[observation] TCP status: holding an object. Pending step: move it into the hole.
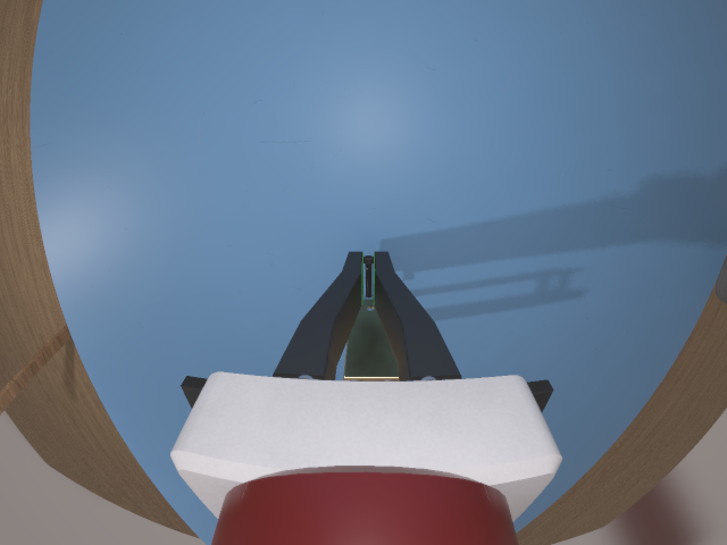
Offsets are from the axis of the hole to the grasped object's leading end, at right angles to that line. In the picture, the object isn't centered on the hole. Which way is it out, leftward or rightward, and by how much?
Leftward, 1.2 mm

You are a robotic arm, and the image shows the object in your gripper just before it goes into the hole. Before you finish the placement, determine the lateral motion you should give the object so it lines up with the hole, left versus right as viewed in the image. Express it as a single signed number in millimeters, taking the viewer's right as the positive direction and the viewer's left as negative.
+1.2 mm

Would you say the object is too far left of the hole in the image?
Yes
